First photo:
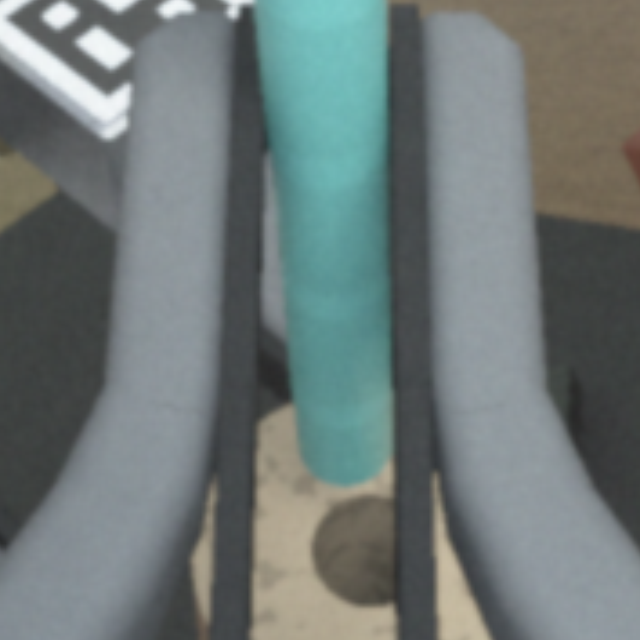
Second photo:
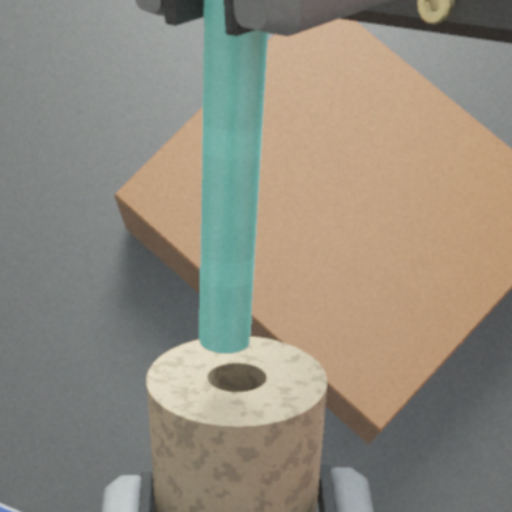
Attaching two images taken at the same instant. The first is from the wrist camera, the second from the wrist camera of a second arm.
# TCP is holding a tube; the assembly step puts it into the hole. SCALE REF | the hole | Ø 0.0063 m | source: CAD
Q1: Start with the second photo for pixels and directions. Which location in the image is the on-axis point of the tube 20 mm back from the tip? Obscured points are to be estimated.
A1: (232, 124)
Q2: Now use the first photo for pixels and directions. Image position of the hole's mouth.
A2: (370, 550)
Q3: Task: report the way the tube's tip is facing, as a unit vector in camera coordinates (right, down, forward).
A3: [0.03, 0.58, 0.82]
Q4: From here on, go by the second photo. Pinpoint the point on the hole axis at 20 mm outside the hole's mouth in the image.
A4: (238, 183)
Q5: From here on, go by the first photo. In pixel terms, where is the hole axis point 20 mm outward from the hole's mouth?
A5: (385, 380)
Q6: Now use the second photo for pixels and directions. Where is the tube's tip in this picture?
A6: (224, 341)
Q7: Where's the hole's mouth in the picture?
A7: (237, 377)
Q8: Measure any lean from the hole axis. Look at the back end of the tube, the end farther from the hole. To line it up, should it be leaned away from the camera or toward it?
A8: Away
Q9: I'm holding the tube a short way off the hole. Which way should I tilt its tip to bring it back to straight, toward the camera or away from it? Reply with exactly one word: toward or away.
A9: toward
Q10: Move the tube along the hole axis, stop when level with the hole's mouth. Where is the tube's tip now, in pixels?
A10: (224, 394)
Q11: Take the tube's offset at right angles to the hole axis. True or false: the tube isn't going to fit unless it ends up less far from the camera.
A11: False
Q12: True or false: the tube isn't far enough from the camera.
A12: True
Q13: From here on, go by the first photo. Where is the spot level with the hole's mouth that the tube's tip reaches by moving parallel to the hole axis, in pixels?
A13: (342, 489)
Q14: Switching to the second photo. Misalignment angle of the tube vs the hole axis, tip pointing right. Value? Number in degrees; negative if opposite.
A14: -2
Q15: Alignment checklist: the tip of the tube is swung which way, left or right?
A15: left
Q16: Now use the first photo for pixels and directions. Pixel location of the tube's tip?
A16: (345, 442)
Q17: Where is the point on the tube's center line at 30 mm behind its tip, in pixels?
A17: (327, 125)
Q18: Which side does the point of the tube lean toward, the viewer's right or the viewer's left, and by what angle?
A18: The viewer's right, 3°
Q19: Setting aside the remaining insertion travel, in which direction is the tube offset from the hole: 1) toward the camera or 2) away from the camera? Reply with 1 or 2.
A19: 2
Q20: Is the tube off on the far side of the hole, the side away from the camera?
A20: Yes
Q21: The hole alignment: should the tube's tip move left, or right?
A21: right
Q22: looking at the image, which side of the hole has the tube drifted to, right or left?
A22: left
